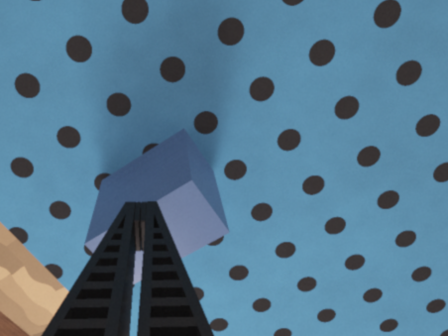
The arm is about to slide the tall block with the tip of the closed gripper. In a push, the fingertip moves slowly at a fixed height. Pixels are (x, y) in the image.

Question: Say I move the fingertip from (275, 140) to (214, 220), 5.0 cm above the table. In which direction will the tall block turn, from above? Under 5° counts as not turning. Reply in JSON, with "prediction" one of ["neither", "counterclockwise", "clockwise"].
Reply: {"prediction": "clockwise"}
